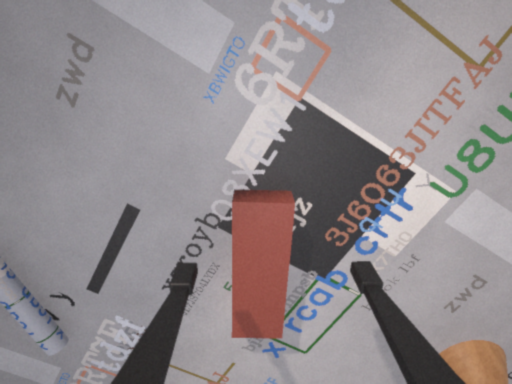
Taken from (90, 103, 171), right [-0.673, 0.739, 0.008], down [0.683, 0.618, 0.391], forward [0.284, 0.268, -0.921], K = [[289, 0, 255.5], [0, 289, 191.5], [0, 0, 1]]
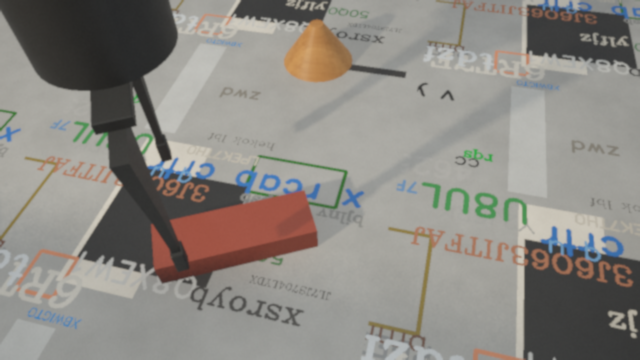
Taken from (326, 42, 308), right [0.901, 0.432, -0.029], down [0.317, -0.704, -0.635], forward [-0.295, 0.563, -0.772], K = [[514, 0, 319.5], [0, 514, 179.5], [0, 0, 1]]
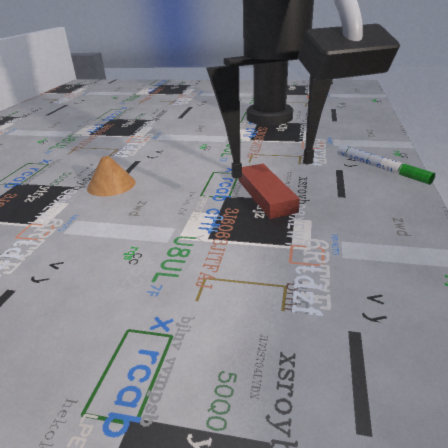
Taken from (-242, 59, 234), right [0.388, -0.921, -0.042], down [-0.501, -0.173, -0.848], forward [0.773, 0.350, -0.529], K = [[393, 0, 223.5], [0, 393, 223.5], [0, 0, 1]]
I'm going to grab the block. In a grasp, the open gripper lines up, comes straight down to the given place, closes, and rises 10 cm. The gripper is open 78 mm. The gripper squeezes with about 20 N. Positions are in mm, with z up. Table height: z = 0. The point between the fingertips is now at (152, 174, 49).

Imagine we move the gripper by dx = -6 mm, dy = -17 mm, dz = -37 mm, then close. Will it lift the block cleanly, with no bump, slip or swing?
Yes

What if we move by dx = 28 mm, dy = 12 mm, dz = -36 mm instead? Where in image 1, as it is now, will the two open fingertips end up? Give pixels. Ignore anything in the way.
(195, 269) and (312, 268)

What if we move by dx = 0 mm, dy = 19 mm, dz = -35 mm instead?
(231, 248) and (352, 247)

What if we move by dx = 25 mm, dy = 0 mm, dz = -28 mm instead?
(181, 263) and (306, 262)

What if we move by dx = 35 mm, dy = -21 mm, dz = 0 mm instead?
(125, 285) and (273, 284)

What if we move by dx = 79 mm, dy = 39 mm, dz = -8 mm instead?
(172, 366) and (292, 365)

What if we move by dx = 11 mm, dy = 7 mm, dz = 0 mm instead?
(194, 287) and (341, 286)

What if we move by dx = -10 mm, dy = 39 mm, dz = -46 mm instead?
(263, 247) and (377, 246)
